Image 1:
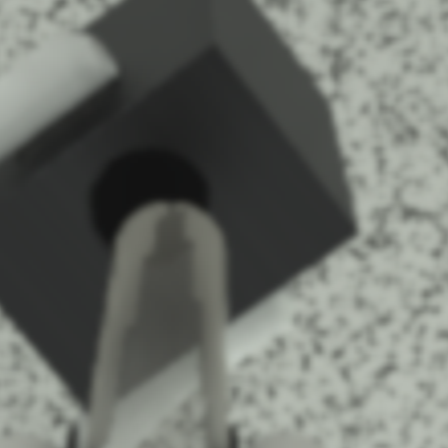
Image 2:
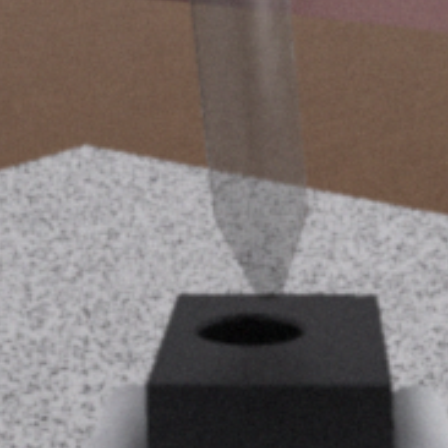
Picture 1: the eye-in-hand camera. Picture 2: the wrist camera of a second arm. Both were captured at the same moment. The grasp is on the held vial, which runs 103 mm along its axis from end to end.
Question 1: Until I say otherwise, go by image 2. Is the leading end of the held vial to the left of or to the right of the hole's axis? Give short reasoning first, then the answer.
Tip at x=269, y=296, hole at x=250, y=329
Gap along the axis ≈ 3.9 mm
Pushed straight in, it lands at x=269, y=326
Its miss has a component of 18.9 px to the right
Scale that way ≈ 7.87 px/mm
Offset = 18.9 / 7.87 = 2.4 mm
So: Right
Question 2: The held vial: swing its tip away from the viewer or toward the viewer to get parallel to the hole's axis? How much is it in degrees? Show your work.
If it were straight, the held vial would be seen about 75° from end-on
It's seen about 77° from end-on
Its tail end leans 77 - 75 = 2° away from the viewer, so its tip points toward the viewer
So: 2° away
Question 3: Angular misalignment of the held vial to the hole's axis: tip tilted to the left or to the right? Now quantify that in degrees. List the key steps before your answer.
Tip at x=269, y=296
30 mm back along its center line: x=245, y=53
If it were straight, that would be at x=267, y=53
The difference has a component of 22.6 px to the left
At about 8.37 px/mm, that's 22.6 / 8.37 = 2.7 mm
Its tail end leans asin(2.7 / 30) = 5° that way, so its tip points to the right
So: 5° right
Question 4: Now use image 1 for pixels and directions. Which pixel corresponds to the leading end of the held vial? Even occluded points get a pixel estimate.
x=172, y=230
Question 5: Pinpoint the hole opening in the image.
x=149, y=209
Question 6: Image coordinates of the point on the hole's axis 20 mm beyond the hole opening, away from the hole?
x=148, y=276
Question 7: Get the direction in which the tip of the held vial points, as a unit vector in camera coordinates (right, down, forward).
[0.03, -0.36, 0.93]
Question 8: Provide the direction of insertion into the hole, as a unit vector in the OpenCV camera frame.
[0.01, -0.45, 0.89]
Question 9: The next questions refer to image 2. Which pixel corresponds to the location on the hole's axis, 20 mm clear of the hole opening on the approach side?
x=248, y=171
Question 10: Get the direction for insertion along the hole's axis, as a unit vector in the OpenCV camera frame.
[0.00, 0.94, 0.33]
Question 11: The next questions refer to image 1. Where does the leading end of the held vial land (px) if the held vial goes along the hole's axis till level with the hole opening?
x=172, y=218
